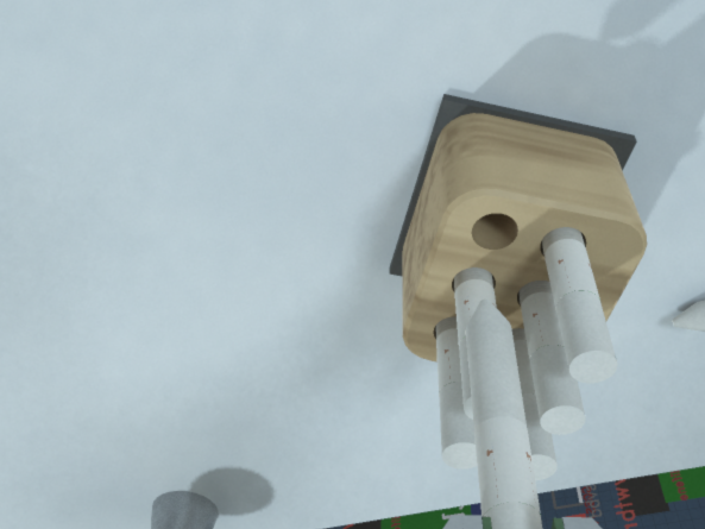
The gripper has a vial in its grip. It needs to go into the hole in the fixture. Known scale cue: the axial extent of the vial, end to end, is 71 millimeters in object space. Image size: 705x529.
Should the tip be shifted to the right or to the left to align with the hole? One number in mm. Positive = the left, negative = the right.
-4.3

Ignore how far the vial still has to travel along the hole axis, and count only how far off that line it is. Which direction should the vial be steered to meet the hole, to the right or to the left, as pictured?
It should be steered to the right.

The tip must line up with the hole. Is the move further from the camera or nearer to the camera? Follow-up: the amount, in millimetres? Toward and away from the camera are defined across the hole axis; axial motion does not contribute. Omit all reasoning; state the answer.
Nearer, 1.9 mm

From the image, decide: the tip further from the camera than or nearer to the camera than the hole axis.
Further

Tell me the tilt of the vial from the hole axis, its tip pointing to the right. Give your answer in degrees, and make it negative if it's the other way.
0
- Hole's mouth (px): [494, 231]
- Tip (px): [485, 303]
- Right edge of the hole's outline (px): [518, 228]
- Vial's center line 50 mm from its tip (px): [509, 500]
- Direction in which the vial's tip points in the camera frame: [0.02, -0.61, 0.79]
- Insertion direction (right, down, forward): [0.02, -0.62, 0.79]
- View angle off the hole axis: 38°
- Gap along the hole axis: 22.1 mm
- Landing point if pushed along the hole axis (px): [477, 240]
